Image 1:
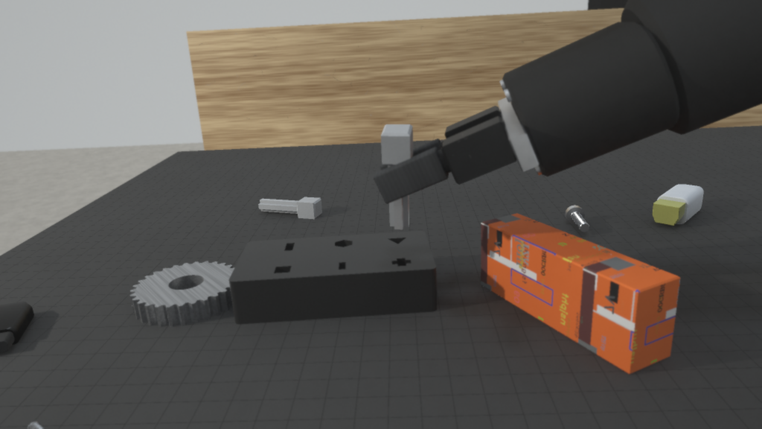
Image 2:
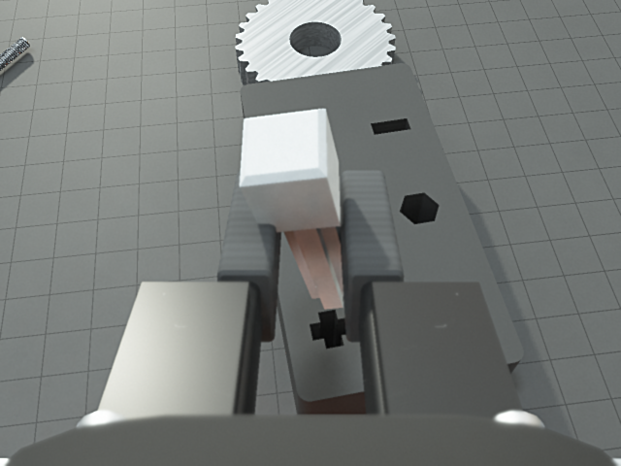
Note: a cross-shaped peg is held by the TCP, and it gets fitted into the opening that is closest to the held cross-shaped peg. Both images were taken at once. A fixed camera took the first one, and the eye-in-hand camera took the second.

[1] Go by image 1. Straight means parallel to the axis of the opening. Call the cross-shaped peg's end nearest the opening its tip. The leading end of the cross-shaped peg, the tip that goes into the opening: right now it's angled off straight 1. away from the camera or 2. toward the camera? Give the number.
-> 1
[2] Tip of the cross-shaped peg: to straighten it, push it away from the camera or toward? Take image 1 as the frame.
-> Toward
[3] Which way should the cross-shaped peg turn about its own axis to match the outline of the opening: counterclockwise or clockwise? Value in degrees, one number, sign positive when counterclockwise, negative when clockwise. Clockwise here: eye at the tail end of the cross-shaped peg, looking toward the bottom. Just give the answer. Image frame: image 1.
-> 11.1
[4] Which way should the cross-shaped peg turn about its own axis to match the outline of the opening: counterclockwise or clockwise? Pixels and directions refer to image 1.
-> counterclockwise
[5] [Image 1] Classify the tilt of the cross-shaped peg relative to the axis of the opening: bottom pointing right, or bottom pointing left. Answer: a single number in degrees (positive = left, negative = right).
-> 0.7
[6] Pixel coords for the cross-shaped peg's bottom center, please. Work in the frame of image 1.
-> (399, 224)
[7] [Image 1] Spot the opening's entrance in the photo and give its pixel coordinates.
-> (401, 262)
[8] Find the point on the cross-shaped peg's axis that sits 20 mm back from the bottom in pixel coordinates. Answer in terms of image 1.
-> (398, 185)
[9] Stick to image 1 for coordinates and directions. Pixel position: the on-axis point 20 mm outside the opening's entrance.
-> (399, 221)
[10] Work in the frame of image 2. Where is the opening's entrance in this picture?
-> (330, 328)
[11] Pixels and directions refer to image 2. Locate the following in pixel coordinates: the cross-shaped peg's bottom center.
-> (333, 288)
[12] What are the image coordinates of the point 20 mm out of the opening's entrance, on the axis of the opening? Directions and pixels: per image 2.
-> (333, 285)
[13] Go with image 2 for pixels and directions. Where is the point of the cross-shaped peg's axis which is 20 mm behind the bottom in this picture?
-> (315, 237)
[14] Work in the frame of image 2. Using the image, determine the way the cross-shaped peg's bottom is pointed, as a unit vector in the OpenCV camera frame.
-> [0.18, 0.51, 0.84]
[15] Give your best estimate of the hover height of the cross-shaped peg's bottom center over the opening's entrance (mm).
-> 19
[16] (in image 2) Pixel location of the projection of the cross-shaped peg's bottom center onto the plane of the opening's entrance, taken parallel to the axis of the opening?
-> (330, 328)
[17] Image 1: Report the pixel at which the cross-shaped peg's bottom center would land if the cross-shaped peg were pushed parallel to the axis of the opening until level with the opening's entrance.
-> (401, 262)
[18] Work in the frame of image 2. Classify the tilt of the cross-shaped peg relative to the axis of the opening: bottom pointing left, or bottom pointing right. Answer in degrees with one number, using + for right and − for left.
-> 10.3
